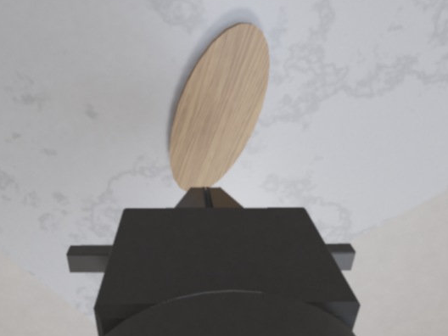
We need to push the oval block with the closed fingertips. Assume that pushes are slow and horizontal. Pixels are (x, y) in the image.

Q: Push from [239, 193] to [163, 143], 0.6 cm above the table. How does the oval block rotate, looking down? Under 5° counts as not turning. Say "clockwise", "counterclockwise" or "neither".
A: clockwise
